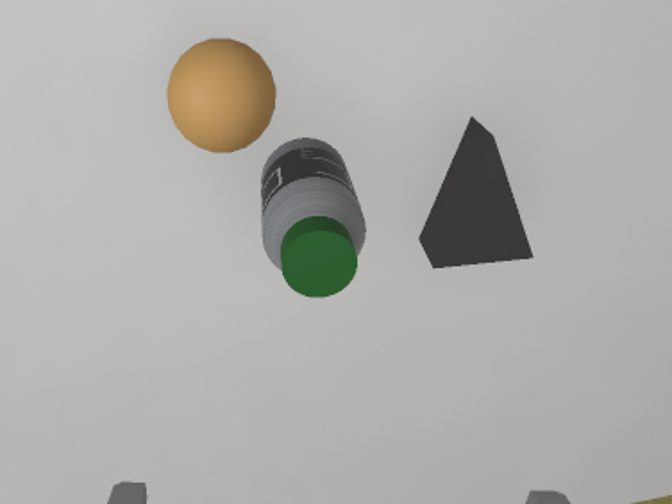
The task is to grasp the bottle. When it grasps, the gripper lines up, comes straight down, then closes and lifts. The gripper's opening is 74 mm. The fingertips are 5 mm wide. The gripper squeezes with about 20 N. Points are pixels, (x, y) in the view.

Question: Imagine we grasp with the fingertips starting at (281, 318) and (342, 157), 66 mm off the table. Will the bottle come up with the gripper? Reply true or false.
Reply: true
